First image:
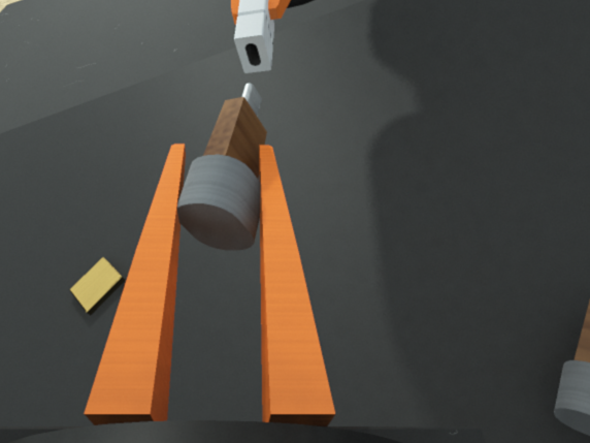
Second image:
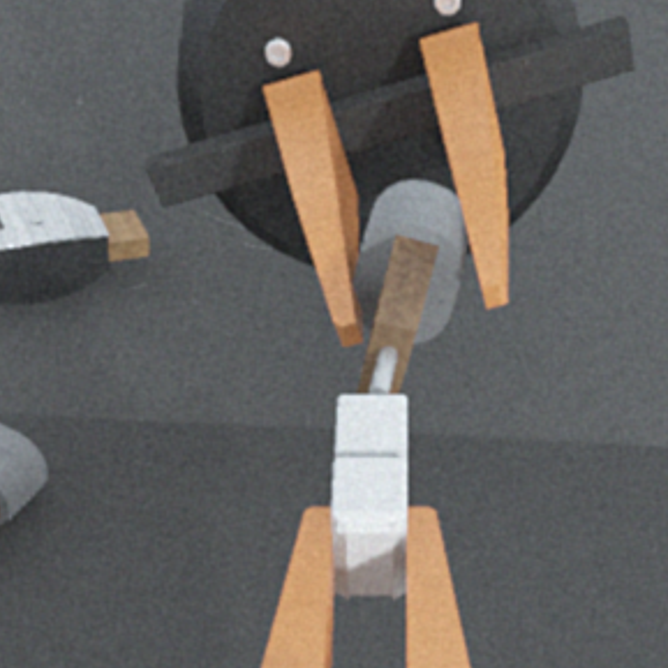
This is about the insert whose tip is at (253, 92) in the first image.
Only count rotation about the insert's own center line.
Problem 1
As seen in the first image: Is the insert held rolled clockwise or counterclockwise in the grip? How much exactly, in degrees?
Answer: counterclockwise, 28 degrees
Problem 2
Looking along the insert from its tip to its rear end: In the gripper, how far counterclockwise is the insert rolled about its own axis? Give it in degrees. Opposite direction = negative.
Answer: -28
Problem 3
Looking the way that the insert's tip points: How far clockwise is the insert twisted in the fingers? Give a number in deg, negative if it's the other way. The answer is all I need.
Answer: -28
